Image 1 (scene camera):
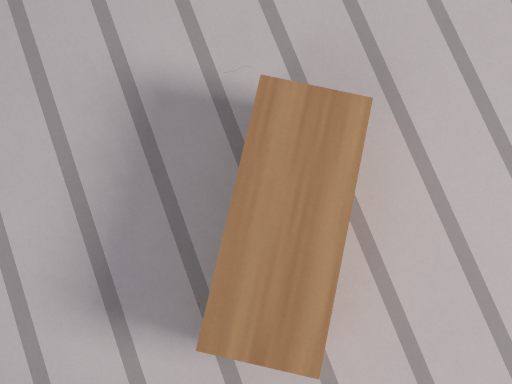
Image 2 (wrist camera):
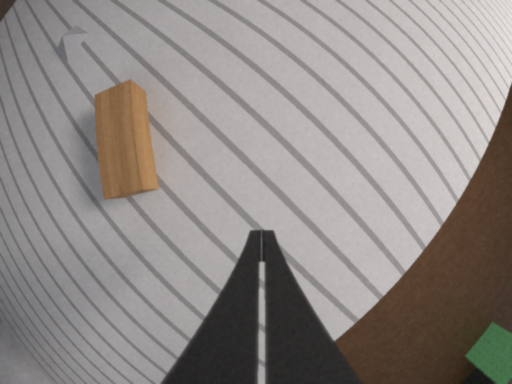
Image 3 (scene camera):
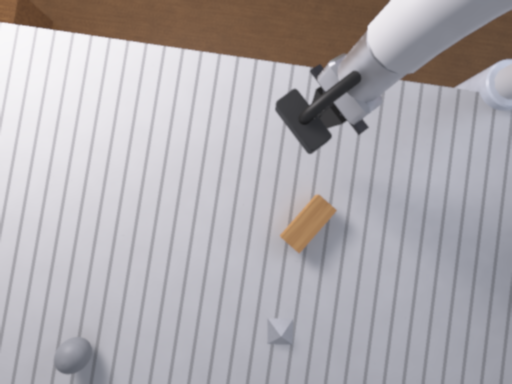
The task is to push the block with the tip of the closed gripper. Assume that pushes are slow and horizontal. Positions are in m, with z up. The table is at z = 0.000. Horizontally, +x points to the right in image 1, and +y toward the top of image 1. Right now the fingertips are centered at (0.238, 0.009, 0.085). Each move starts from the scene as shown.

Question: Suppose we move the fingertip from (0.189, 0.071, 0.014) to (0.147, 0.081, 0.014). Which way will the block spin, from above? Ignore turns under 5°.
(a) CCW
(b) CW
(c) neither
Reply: b

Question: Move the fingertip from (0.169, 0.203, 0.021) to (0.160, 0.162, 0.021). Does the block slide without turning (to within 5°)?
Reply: Yes.

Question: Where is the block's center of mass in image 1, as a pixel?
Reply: (285, 224)

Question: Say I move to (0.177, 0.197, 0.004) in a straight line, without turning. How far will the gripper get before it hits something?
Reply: About 0.169 m

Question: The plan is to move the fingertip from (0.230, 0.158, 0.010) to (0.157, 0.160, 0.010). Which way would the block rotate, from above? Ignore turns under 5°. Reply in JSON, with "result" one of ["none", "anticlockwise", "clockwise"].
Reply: {"result": "anticlockwise"}

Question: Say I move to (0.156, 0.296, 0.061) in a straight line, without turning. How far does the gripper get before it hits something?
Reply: All the way
